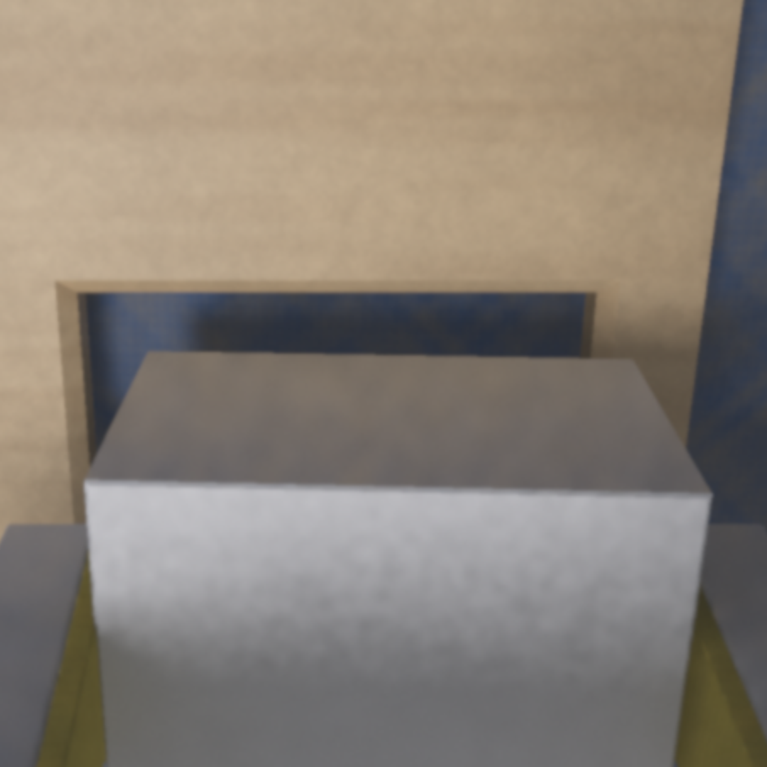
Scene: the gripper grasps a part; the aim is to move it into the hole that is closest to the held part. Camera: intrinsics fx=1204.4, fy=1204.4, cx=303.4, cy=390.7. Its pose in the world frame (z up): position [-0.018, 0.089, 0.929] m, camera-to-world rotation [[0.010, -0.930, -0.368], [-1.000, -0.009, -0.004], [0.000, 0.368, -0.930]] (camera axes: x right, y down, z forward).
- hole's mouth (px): x=335, y=467
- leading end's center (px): x=384, y=501
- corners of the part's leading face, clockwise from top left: x=148, y=350, x=632, y=358, x=601, y=641, x=162, y=629
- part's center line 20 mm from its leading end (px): x=386, y=590
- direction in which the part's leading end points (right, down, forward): [0.05, -0.37, 0.93]
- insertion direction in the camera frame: [0.00, -0.37, 0.93]
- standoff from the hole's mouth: 2.6 mm
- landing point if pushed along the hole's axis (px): x=382, y=491
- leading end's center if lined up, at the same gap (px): x=336, y=476
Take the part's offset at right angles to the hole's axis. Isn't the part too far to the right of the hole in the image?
Yes
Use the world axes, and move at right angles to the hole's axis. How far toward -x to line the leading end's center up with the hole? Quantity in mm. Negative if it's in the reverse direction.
-3.2
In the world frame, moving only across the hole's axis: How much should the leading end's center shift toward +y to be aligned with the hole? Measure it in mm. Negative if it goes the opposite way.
5.7
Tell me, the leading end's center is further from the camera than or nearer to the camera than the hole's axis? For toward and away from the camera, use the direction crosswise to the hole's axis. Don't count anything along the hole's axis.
further
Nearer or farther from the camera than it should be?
farther
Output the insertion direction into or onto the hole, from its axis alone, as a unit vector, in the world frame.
[0.00, 0.00, -1.00]
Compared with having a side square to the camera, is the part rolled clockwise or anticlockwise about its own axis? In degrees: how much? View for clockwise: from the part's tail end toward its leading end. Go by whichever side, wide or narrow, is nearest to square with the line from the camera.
3° clockwise
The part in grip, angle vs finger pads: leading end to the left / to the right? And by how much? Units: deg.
3° right
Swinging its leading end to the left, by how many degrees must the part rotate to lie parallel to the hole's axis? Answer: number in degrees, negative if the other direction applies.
3
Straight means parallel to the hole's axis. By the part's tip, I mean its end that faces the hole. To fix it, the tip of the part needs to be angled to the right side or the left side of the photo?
It needs to be angled to the left side.
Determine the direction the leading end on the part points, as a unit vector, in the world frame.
[0.00, -0.05, -1.00]
